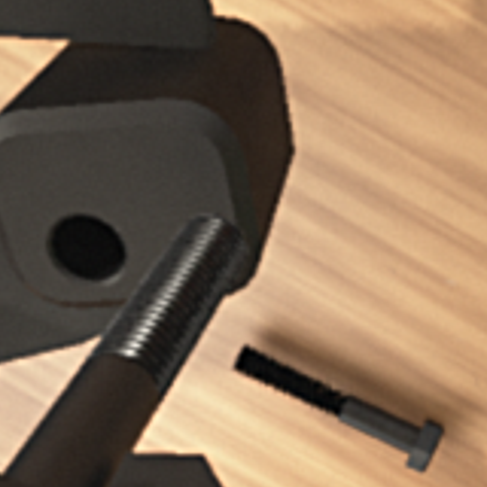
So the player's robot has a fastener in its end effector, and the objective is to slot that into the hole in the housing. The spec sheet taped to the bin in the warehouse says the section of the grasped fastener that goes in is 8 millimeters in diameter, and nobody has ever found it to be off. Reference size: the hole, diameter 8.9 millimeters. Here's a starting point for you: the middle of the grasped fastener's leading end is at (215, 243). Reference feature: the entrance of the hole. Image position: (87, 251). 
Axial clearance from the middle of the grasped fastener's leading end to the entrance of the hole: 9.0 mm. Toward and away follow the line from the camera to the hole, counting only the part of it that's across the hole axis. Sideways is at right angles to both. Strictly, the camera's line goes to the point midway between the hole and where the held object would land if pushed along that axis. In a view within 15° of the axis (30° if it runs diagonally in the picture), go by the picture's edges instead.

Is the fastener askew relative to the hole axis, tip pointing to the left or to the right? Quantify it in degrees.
right, 6°
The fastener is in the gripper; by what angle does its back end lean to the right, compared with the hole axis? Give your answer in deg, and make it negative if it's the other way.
-6
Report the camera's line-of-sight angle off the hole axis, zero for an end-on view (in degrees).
32°
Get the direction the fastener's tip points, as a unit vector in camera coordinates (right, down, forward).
[0.13, -0.59, 0.80]
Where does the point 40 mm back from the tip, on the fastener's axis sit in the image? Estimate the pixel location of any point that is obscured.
(71, 461)
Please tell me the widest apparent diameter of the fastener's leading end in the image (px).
71 px
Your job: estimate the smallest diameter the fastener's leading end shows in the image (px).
57 px
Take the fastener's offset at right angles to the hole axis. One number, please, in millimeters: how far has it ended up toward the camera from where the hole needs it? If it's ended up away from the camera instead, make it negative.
+14.3 mm
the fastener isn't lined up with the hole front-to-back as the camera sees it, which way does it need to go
back, away from the camera
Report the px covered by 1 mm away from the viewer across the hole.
6.9
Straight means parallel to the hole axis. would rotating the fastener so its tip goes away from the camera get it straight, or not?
yes
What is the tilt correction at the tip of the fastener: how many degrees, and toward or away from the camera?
4° away from the camera
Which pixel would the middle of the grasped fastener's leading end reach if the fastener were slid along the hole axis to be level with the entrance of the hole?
(228, 209)
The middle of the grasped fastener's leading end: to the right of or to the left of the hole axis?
right
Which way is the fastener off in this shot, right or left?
It's off to the right.
